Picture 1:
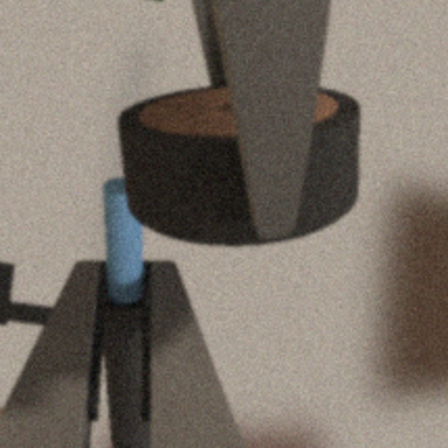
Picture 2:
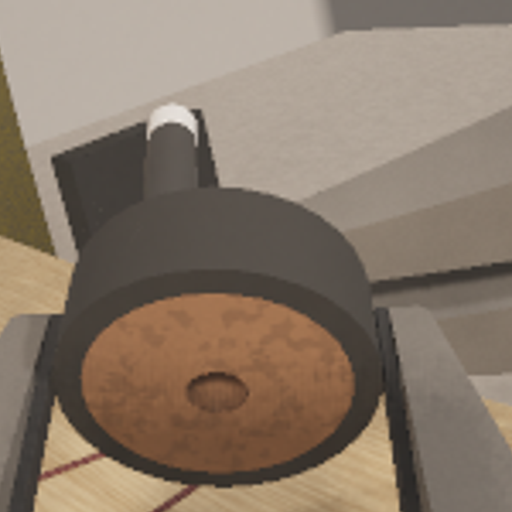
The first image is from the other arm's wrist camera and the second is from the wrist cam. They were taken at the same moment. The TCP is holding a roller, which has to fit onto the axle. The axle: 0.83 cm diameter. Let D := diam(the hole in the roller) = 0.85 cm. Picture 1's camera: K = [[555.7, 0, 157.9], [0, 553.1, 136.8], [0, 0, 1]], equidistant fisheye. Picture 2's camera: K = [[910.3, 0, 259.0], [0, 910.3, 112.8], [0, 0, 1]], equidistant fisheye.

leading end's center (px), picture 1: (242, 194)
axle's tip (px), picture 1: (122, 185)
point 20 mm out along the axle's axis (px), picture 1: (120, 94)
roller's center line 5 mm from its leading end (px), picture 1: (241, 170)
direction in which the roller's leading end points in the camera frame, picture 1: [0.09, 0.96, 0.28]
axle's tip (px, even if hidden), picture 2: (167, 410)
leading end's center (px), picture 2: (219, 304)
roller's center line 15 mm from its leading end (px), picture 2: (217, 378)
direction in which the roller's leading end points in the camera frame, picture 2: [-0.01, -0.52, 0.85]
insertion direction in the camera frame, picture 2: [-0.07, -0.44, 0.90]
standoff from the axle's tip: 2.6 mm
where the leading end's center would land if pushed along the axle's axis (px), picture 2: (219, 294)
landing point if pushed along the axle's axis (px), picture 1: (241, 206)
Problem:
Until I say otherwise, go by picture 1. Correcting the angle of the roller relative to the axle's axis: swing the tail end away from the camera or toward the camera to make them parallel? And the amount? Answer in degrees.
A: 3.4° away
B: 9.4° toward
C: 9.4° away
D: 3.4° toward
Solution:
D
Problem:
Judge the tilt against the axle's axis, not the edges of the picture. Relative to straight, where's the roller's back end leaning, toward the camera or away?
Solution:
It's leaning away from the camera.
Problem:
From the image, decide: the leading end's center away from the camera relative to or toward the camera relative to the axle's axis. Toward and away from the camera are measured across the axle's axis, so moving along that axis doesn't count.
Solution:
toward
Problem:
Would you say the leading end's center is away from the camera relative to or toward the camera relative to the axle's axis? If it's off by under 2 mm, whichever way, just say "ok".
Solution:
toward
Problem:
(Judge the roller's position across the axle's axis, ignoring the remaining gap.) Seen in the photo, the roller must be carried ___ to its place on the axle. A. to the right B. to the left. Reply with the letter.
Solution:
B
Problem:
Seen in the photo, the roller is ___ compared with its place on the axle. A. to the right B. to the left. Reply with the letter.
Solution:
A
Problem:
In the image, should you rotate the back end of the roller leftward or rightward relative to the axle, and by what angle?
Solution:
Rightward, 5.4°
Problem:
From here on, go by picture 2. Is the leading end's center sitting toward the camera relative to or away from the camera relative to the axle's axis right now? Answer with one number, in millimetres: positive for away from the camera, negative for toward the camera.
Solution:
-24.7
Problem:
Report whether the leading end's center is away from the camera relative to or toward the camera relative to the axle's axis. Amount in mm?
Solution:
toward, 24.7 mm
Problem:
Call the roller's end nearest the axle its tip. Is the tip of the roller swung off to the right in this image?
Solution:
Yes.
